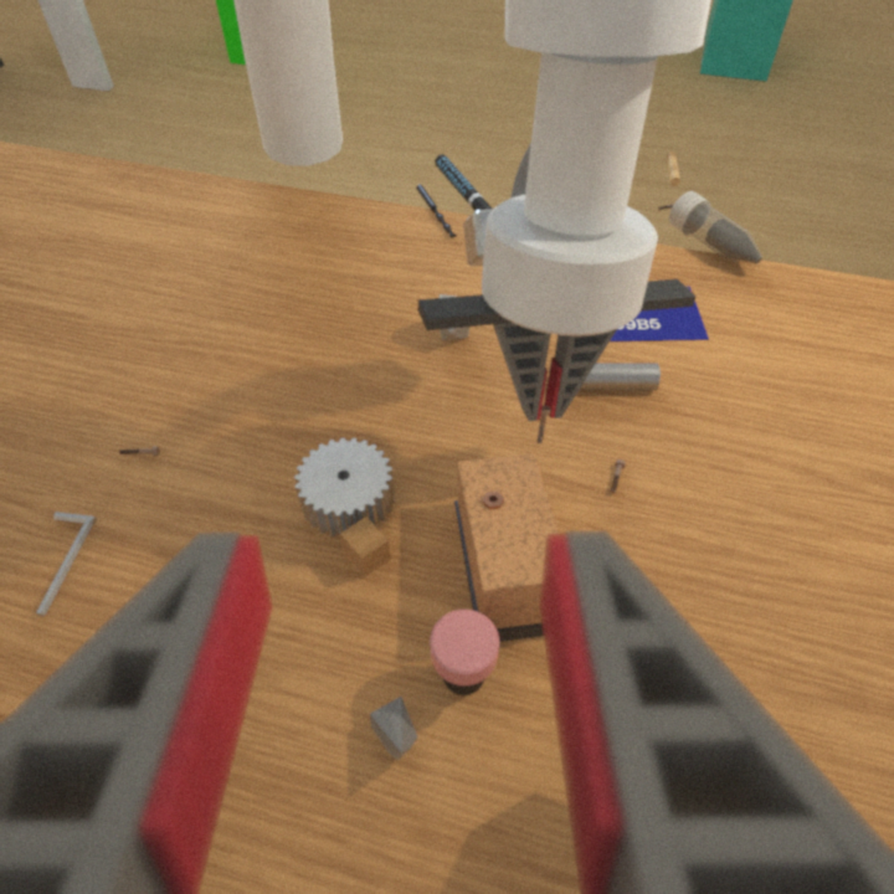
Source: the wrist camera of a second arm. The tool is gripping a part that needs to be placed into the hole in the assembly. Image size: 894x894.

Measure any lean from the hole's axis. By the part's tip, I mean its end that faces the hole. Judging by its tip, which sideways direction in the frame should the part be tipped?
Right

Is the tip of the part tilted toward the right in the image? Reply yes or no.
no

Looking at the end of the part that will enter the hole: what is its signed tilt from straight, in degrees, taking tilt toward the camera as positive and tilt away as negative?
5°

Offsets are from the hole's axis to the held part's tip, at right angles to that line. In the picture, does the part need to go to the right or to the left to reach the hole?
It needs to go to the left.

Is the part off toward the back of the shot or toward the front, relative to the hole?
Toward the back

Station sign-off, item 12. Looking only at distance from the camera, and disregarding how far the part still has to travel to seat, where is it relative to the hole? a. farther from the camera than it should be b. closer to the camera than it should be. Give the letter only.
a

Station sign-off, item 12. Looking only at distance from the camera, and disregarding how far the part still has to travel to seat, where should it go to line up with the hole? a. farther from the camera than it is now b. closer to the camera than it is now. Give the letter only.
b
